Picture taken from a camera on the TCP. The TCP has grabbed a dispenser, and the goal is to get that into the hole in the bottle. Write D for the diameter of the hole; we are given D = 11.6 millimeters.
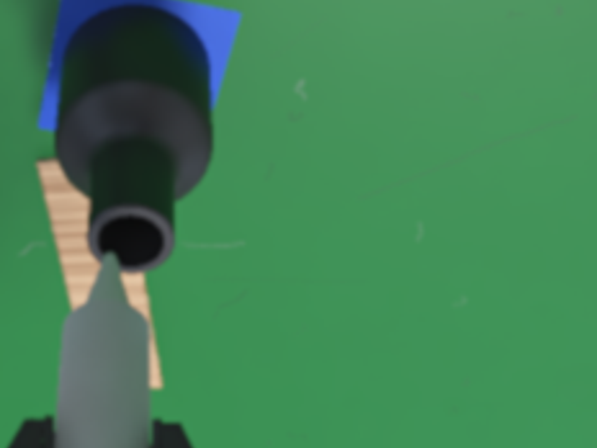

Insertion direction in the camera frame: [0.00, -0.75, 0.67]
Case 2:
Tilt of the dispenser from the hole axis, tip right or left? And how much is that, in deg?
0°
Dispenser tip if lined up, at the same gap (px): (129, 268)
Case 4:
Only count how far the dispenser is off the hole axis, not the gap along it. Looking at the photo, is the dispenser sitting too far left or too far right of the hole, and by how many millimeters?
Too far left, 3 mm
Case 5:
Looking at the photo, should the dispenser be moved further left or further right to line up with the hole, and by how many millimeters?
Further right, 3 mm
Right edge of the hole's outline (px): (165, 243)
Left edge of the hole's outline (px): (96, 240)
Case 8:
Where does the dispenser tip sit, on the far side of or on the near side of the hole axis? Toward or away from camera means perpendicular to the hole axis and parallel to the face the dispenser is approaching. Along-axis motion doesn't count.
Near side
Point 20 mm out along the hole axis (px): (128, 322)
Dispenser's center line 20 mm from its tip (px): (106, 340)
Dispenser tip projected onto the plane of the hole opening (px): (110, 231)
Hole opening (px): (130, 241)
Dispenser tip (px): (109, 258)
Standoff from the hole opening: 7 mm
